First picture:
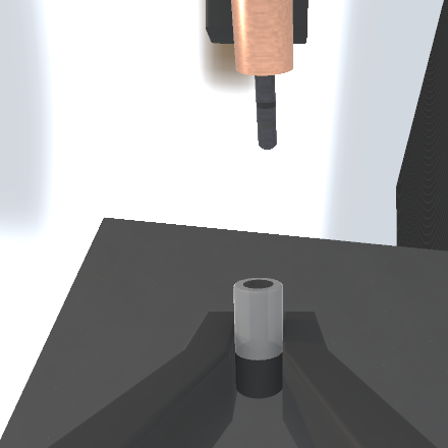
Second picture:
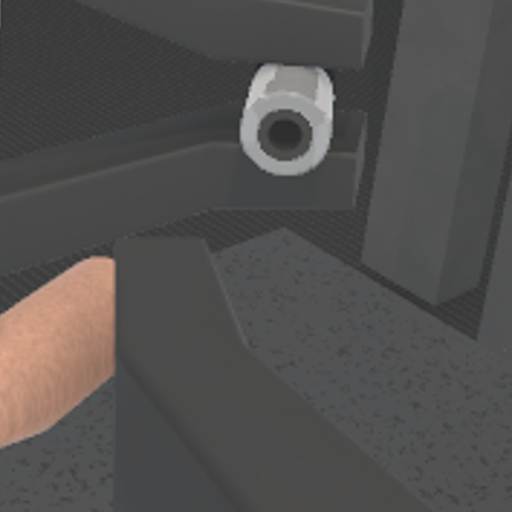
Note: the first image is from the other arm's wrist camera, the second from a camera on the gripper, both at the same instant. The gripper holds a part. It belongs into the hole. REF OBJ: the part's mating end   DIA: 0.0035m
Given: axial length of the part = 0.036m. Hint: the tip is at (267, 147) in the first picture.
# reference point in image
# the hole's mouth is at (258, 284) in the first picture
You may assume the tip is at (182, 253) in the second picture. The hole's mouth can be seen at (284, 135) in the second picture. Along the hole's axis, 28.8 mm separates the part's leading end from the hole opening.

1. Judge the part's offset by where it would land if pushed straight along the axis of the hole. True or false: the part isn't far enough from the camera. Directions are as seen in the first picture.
True

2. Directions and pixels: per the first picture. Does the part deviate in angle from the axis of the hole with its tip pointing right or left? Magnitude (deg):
Right, 2°

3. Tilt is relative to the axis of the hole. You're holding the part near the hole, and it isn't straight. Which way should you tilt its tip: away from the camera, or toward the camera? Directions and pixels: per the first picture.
toward

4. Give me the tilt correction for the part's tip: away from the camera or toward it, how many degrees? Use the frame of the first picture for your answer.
Toward the camera, 21°

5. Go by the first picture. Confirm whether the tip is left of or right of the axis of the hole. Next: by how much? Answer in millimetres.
Right, 2 mm

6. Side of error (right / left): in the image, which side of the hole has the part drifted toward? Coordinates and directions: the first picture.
Right
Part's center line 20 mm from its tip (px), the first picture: (263, 30)
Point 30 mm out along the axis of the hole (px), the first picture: (256, 140)
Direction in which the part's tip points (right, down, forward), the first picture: [0.01, 0.84, 0.54]
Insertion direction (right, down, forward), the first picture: [0.00, 0.98, 0.21]
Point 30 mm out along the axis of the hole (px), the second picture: (267, 239)
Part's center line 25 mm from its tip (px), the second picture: (39, 359)
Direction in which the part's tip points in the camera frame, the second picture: [0.49, -0.21, 0.84]
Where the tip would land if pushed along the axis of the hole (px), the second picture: (213, 151)
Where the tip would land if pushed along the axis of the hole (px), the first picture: (269, 296)

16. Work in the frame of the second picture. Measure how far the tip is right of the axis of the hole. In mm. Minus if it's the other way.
-8

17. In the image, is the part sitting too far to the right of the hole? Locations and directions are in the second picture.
No
